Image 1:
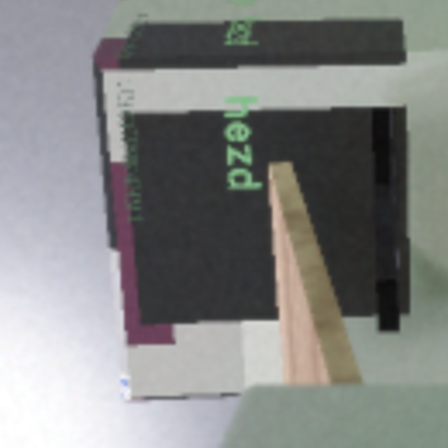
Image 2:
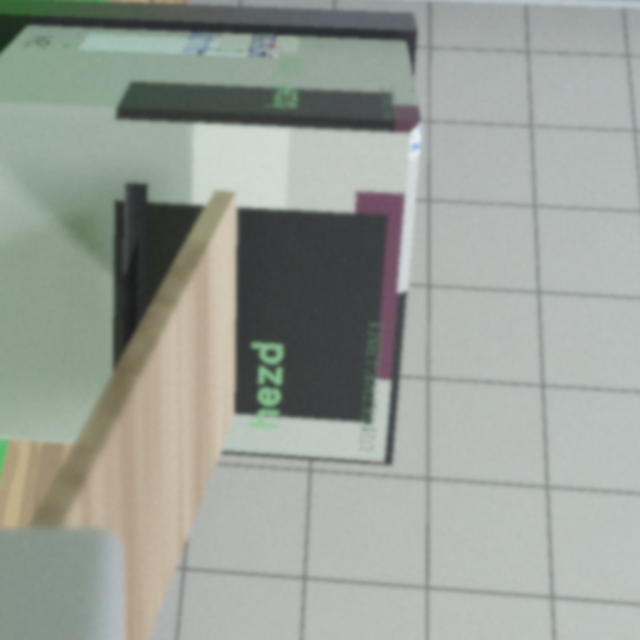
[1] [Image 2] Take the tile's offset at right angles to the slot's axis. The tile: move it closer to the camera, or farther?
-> Farther
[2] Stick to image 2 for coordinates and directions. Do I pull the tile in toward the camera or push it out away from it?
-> Push it out away from the camera, 4.9 mm.
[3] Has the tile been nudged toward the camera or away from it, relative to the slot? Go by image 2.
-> Toward it
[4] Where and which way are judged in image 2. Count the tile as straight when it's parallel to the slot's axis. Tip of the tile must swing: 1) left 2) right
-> 1
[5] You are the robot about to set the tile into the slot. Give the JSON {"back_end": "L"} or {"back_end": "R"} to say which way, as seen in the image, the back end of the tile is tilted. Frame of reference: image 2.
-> {"back_end": "L"}
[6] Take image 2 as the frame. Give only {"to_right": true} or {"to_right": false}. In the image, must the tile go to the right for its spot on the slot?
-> {"to_right": false}
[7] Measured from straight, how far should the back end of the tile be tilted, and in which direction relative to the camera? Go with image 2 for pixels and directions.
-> 6°, toward the camera
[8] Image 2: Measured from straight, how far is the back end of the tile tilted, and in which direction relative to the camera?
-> 6°, away from the camera
